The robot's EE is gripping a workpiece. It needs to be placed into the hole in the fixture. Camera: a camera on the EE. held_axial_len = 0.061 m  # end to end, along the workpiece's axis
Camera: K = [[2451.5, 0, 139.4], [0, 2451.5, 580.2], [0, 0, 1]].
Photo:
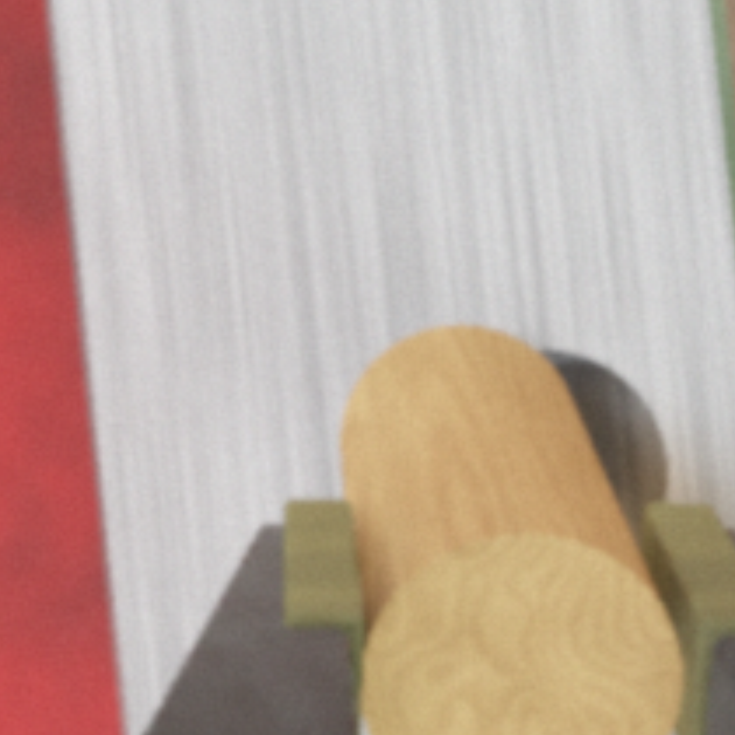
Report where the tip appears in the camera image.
[458, 440]

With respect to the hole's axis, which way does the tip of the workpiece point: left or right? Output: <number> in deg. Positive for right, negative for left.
-16

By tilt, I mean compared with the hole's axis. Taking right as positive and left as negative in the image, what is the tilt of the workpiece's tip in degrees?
-16°

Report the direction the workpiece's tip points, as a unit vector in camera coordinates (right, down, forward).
[0.05, -0.32, 0.94]

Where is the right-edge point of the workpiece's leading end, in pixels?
[576, 429]

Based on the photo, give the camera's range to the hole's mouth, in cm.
22.5 cm

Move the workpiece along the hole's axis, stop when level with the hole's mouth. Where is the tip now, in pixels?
[469, 441]

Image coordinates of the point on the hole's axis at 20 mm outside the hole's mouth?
[493, 471]

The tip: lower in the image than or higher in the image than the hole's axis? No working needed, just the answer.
higher

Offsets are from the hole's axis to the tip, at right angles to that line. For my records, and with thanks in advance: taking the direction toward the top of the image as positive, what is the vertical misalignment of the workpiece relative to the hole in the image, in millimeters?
+3.2 mm

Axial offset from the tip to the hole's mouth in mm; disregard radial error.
Unclear when looking along the axis: roughly 0 to 14 mm. A look from the side would settle it.

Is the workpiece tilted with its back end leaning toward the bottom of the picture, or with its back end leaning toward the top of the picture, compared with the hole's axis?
down

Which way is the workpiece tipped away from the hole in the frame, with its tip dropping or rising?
rising

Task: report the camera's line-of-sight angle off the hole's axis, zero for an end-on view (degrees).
11

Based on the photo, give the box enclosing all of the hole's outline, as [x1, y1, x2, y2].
[416, 349, 668, 602]

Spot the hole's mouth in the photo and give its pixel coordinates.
[540, 476]
